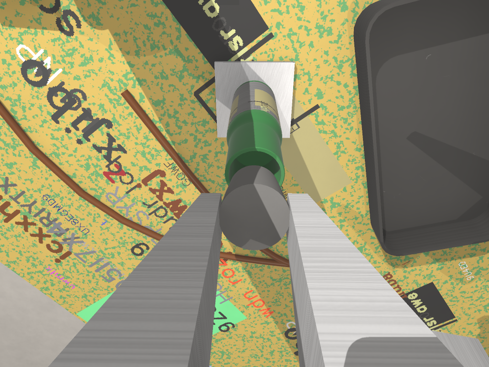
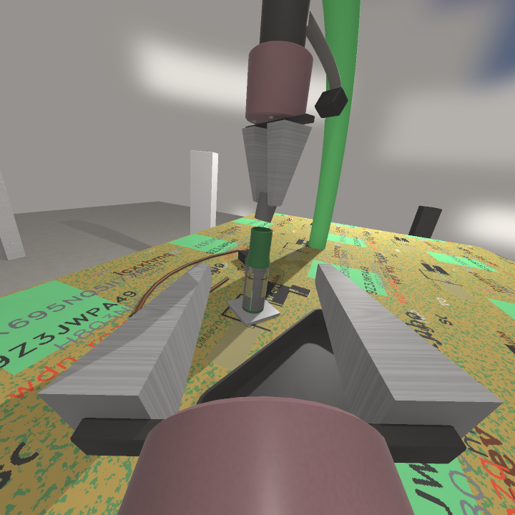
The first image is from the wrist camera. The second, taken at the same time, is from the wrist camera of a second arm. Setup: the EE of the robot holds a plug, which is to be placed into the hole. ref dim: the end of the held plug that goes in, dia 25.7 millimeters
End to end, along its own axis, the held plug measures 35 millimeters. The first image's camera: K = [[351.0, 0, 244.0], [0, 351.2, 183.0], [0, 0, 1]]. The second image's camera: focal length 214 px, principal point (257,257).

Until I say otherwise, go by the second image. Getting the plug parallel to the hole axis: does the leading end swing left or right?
Right
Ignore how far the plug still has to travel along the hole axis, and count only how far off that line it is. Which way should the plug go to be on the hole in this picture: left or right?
right
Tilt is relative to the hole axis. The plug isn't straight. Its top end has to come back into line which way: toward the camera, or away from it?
toward
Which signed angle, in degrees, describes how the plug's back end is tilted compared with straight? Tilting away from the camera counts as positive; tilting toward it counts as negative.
+7.1°
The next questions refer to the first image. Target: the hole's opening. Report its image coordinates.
(254,175)
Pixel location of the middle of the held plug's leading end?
(253,189)
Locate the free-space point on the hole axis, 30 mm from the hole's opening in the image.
(255,207)
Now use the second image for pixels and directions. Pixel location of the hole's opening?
(262,229)
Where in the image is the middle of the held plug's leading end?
(262,220)
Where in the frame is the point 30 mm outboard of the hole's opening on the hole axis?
(264,207)
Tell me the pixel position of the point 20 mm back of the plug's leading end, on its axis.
(266,205)
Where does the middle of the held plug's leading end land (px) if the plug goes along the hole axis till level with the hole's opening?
(261,229)
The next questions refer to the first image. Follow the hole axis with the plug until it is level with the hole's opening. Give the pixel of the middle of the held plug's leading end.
(253,176)
